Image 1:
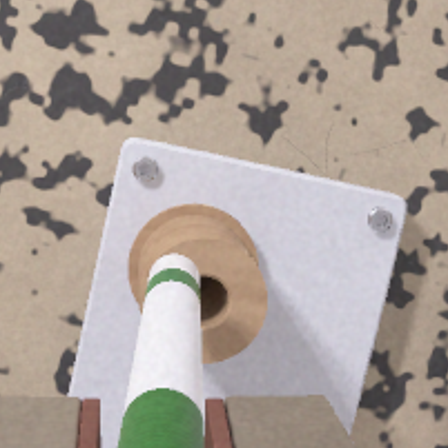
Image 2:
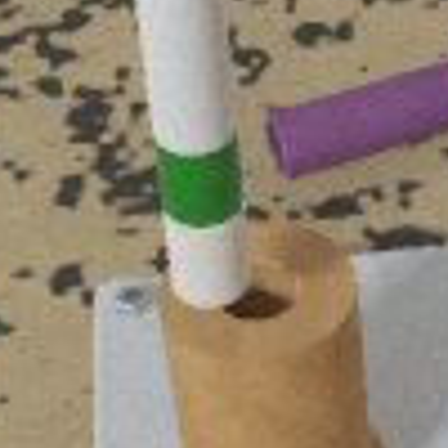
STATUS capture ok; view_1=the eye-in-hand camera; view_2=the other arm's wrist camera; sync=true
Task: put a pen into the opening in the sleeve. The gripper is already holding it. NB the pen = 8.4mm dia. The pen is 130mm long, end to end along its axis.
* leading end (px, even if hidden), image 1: [174, 277]
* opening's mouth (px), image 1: [203, 302]
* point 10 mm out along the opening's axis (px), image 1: [207, 314]
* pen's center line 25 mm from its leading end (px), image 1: [171, 311]
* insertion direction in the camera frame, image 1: [0.00, -0.11, 0.99]
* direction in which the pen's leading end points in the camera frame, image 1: [0.05, -0.13, 0.99]
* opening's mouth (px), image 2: [257, 288]
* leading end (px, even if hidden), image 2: [212, 284]
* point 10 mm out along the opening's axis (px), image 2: [249, 224]
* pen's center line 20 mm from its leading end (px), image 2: [197, 150]
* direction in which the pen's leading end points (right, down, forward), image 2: [-0.04, 0.72, 0.69]
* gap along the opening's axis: 8 mm
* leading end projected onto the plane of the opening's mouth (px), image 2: [219, 335]
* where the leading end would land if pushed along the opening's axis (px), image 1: [172, 269]

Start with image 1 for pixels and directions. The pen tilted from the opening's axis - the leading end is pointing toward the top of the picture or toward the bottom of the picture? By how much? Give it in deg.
0.9 degrees up

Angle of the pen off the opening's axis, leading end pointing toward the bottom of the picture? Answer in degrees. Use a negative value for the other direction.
-0.9

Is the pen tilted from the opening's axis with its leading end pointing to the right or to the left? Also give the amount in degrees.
3.1 degrees right

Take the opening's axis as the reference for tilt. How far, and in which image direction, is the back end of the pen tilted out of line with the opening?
3.1° to the left

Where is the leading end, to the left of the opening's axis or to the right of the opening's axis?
left

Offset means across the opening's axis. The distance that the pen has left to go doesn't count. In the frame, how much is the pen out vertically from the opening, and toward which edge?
6 mm, toward the top edge

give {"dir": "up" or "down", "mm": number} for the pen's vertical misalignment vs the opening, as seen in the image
{"dir": "up", "mm": 6}

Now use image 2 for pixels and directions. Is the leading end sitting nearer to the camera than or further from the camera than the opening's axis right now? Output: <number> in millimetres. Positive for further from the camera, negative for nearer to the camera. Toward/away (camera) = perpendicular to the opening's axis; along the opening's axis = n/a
-6

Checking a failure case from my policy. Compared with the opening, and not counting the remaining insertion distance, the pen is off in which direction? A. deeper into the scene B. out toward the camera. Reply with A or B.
B
